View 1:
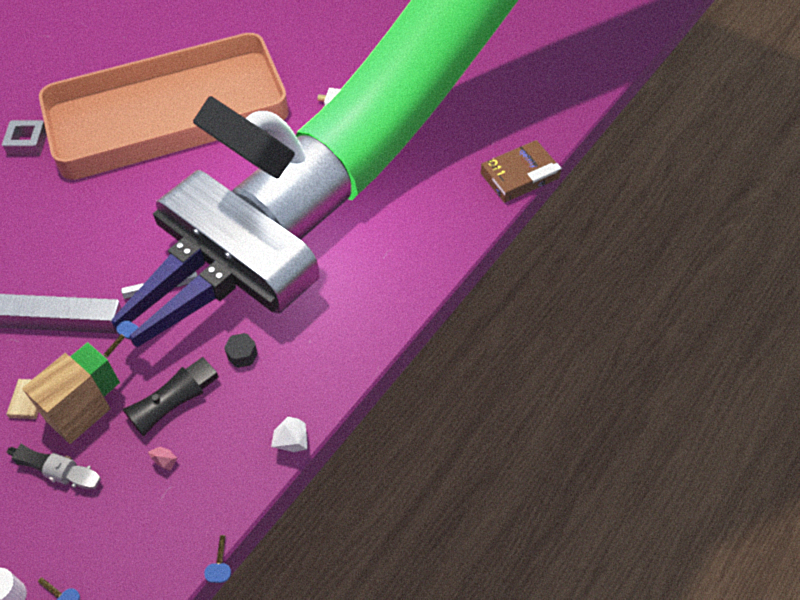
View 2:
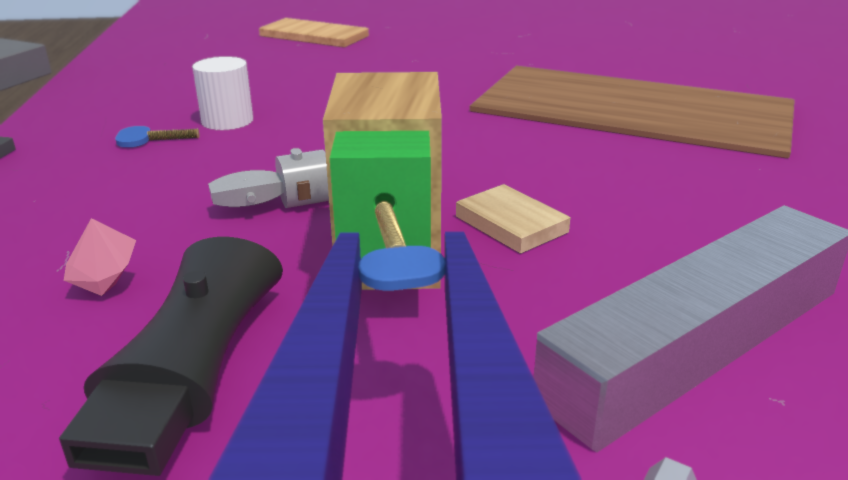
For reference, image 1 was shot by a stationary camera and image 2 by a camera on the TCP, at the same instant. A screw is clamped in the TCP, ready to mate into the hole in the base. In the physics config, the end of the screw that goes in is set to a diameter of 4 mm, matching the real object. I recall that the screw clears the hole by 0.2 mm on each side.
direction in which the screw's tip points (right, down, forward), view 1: [-0.51, 0.72, -0.48]
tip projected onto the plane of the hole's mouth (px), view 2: (384, 203)
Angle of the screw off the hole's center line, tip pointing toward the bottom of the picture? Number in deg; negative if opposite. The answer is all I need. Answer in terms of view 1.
+9
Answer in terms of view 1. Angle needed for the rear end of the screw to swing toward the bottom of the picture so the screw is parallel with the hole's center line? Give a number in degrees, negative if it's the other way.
+9
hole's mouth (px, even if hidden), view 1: (101, 358)
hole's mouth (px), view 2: (384, 203)
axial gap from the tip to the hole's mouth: 3.1 mm
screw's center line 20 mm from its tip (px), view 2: (398, 255)
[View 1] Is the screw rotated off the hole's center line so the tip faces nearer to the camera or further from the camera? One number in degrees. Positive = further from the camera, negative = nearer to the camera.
-6
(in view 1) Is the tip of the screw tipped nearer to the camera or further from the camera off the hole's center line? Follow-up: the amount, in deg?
6° nearer
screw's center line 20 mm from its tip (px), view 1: (124, 334)
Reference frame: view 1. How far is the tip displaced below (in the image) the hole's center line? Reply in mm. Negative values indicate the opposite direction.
+0.2
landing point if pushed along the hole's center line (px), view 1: (101, 358)
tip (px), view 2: (383, 209)
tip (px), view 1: (105, 355)
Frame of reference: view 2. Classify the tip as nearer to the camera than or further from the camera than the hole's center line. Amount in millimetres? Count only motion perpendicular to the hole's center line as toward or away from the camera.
0.1 mm further
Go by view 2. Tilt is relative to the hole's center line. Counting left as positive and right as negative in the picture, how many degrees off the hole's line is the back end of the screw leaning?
-10°
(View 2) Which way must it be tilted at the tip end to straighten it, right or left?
right
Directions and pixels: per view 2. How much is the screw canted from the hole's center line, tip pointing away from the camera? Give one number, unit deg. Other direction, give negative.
+1
